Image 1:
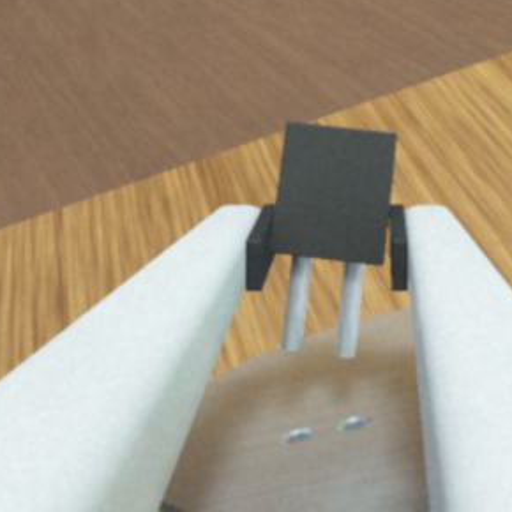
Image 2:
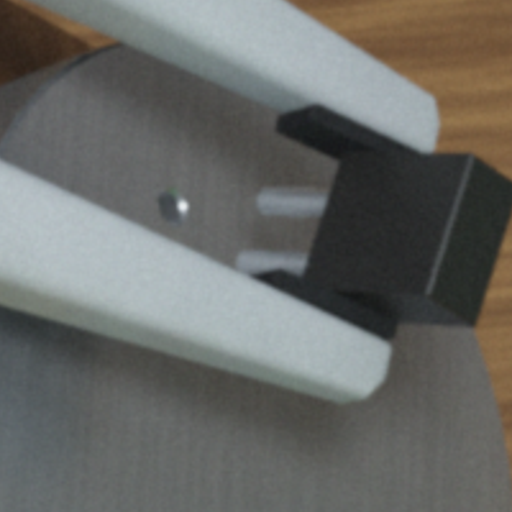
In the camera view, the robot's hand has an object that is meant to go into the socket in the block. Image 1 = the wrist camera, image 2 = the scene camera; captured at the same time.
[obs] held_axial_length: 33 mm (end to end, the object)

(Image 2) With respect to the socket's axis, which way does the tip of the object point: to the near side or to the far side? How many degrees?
9.2 deg to the far side
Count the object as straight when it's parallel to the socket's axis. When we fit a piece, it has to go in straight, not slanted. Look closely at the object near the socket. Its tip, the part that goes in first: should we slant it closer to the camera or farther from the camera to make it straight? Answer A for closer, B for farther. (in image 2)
A
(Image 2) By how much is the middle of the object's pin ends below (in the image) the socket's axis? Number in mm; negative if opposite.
2.6
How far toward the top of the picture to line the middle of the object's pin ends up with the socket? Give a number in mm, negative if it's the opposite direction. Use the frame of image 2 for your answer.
2.6
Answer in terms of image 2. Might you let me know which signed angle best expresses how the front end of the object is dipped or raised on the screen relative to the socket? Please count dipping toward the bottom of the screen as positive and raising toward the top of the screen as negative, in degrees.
-14.5°
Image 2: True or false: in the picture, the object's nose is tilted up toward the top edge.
True
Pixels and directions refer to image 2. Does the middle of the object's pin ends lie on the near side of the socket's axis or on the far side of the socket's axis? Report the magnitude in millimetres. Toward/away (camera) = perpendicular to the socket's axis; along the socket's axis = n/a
3.8 mm to the far side
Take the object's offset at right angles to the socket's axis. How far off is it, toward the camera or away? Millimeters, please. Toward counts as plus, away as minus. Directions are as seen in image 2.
-3.8 mm
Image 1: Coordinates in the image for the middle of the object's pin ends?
(317, 351)
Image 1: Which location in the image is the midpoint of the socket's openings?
(326, 429)
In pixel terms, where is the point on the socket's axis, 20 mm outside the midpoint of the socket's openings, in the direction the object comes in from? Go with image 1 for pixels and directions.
(302, 280)
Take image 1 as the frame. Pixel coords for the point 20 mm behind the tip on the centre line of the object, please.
(333, 211)
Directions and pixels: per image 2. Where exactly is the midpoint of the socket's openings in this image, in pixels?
(170, 237)
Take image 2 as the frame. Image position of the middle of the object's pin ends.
(256, 232)
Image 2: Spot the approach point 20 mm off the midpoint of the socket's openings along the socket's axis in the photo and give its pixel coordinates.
(303, 192)
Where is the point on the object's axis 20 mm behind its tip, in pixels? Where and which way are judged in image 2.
(386, 237)
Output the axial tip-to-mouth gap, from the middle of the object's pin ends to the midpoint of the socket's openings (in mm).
9.1
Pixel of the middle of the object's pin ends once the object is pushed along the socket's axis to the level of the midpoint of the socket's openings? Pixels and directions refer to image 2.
(196, 252)
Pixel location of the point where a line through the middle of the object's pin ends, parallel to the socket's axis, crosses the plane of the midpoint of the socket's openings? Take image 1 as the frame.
(328, 417)
